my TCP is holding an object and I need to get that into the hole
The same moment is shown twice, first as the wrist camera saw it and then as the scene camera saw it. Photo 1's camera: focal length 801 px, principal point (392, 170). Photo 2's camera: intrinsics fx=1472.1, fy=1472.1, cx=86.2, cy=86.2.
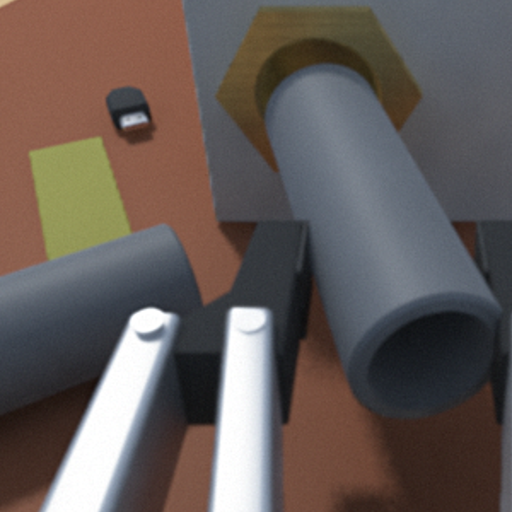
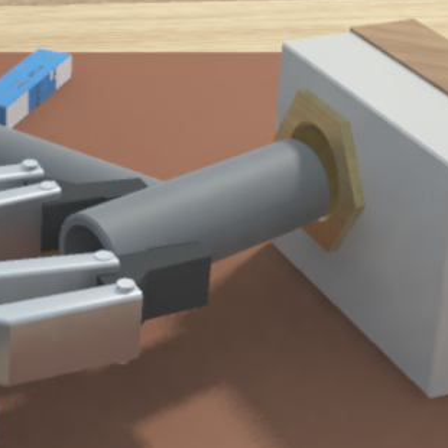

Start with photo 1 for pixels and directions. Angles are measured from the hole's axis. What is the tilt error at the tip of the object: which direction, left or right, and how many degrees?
Left, 16°

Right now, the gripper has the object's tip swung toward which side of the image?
Left
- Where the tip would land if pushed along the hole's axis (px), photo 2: (313, 178)

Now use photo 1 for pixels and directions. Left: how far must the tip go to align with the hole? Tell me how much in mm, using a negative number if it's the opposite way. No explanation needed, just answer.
1

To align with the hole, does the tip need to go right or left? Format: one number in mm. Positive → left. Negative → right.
1
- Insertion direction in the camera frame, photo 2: [0.93, -0.13, 0.34]
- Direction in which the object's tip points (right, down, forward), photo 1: [-0.28, -0.53, 0.80]
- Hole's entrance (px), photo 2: (312, 171)
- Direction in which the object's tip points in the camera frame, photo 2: [0.79, -0.23, 0.57]

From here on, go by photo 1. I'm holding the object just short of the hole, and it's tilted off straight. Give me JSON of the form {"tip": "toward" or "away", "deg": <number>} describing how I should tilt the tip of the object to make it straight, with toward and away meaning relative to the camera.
{"tip": "toward", "deg": 3}
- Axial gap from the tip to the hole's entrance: 6 mm
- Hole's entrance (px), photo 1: (318, 96)
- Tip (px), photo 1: (321, 115)
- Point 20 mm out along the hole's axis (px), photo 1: (311, 139)
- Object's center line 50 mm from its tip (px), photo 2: (174, 228)
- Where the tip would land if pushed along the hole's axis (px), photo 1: (323, 103)
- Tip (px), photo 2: (297, 181)

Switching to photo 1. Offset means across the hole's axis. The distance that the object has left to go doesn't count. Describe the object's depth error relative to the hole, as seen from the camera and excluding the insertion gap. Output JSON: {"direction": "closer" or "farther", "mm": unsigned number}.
{"direction": "farther", "mm": 2}

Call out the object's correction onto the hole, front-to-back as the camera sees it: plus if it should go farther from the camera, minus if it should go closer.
-2 mm
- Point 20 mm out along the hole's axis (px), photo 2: (254, 181)
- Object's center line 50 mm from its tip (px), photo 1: (378, 241)
